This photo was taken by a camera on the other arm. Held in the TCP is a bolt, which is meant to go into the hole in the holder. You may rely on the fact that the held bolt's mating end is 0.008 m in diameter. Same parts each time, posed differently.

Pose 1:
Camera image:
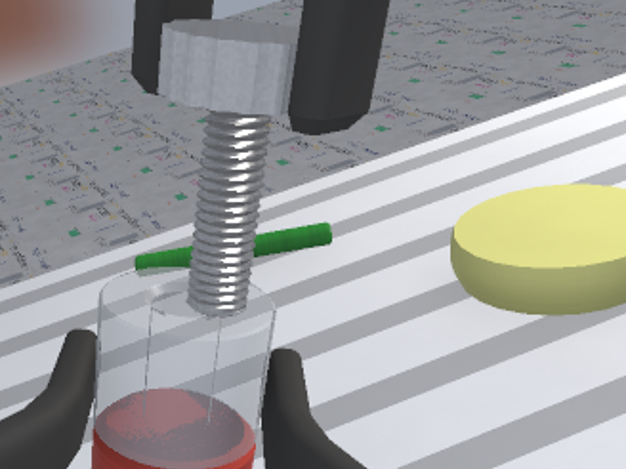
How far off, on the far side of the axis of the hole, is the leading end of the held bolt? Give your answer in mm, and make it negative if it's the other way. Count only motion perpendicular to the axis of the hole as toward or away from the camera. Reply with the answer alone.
-3
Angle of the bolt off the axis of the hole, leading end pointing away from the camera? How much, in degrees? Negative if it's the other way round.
0
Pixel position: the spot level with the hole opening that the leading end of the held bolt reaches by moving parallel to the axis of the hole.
[215, 309]

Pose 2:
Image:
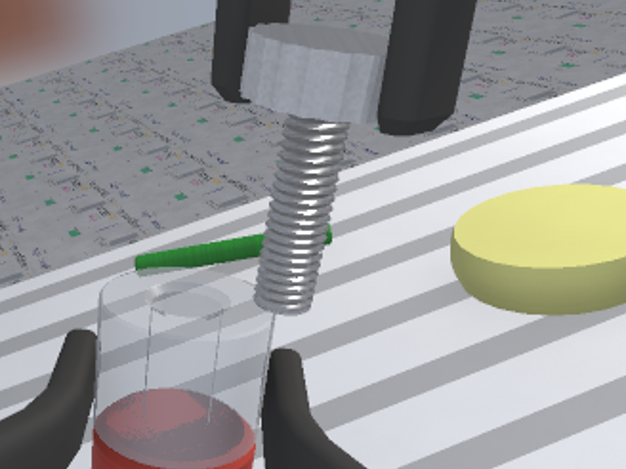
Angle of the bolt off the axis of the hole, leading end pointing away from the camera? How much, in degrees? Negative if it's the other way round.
1
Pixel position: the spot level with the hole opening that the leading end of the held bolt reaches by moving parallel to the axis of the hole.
[281, 305]

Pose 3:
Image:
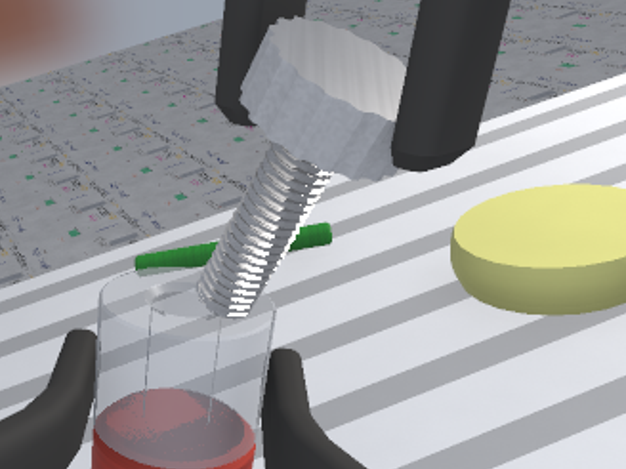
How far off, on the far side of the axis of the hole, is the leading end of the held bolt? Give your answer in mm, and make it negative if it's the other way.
-2
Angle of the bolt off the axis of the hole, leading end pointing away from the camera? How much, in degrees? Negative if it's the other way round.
15
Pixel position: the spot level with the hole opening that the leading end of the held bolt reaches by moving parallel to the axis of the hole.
[221, 309]

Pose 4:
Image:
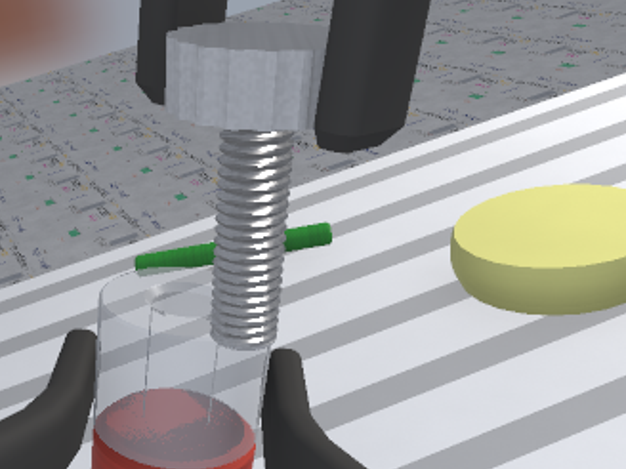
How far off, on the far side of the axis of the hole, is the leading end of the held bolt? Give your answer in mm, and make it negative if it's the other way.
-13
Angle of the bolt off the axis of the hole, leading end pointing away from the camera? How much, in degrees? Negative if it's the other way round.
1
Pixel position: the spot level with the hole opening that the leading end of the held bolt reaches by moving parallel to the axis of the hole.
[241, 350]

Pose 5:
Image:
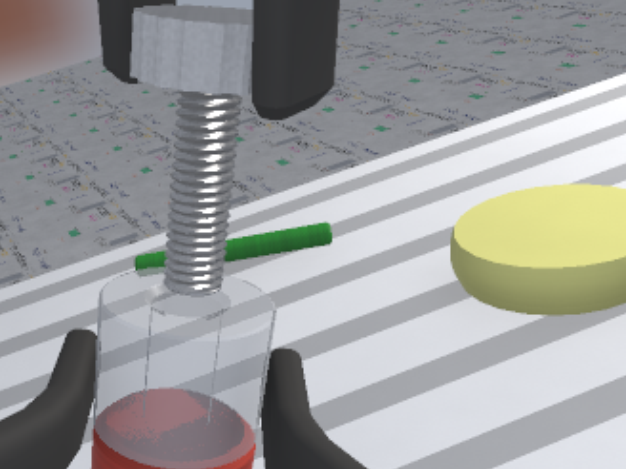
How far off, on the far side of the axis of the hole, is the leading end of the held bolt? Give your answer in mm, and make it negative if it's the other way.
1
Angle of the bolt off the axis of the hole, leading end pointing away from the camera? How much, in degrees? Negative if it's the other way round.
0
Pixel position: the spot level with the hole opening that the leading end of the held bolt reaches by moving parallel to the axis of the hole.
[191, 297]

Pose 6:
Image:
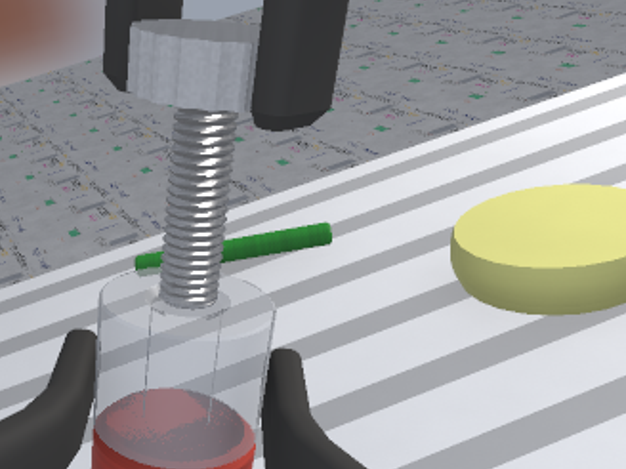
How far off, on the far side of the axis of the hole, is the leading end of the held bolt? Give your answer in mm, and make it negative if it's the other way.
0
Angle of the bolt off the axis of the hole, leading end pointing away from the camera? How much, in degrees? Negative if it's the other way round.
0
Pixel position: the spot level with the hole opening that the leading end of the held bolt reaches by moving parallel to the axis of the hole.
[187, 299]

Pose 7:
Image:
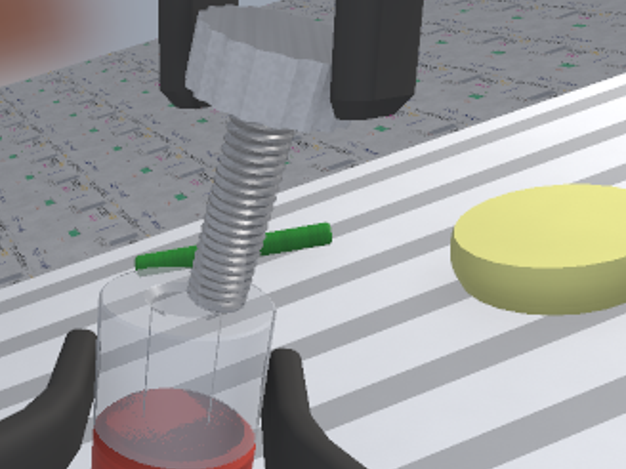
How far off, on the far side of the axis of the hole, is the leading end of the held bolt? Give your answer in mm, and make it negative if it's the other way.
-3
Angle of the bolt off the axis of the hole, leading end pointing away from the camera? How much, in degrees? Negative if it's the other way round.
7
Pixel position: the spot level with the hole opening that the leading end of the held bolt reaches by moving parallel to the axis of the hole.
[214, 309]

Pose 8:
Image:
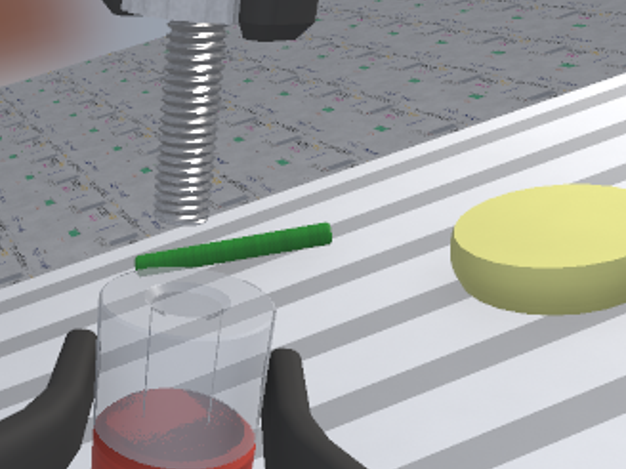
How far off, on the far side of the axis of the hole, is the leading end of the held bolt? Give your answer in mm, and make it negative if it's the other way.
10
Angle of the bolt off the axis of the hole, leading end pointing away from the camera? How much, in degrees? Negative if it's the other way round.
0
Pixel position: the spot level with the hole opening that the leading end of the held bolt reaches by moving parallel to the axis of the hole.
[175, 270]
